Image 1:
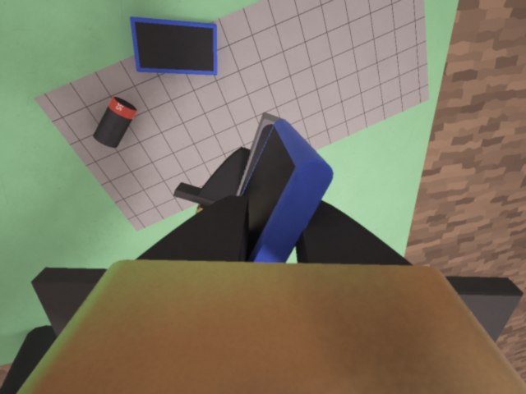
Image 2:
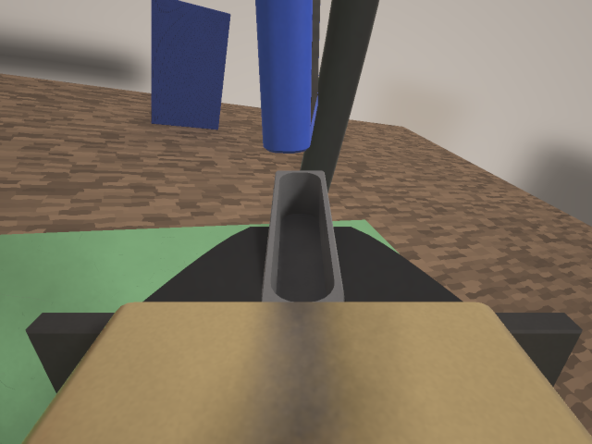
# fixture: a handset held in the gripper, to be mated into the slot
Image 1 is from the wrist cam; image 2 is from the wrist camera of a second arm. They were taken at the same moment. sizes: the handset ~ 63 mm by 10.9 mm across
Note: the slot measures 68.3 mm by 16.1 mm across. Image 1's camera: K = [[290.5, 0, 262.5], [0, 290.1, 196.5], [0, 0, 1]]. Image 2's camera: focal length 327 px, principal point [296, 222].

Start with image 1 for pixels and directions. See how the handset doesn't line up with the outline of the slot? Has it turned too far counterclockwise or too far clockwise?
clockwise
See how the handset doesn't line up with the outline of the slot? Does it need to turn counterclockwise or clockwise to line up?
counterclockwise
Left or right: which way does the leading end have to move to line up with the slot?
left
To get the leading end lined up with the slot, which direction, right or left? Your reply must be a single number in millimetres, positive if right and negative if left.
-2.9
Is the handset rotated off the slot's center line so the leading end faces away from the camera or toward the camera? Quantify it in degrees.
6 degrees away
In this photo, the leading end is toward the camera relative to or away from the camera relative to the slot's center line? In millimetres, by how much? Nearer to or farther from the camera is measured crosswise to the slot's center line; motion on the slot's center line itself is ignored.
12.3 mm toward
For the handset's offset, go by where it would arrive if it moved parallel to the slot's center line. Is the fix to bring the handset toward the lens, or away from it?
Away from the lens, 12.3 mm.
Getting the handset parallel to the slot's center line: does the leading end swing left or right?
right
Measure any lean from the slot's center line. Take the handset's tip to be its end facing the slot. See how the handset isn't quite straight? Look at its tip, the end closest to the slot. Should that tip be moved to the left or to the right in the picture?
Right
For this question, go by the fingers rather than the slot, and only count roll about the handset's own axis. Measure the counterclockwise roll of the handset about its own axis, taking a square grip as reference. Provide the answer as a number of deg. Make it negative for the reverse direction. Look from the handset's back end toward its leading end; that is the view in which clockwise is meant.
-24
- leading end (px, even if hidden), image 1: [264, 164]
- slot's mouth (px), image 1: [259, 167]
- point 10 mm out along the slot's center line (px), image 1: [259, 172]
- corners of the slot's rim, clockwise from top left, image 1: [265, 121], [286, 129], [255, 207], [236, 201]
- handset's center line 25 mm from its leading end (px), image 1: [265, 175]
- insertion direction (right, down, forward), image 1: [0.00, -0.45, 0.89]
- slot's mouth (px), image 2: [301, 219]
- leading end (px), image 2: [296, 123]
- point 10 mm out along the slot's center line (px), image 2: [301, 192]
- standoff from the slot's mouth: 27.1 mm
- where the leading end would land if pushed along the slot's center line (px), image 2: [296, 199]
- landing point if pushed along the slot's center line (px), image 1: [263, 152]
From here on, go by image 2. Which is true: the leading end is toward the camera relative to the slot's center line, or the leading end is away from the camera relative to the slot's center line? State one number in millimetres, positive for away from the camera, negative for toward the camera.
12.5
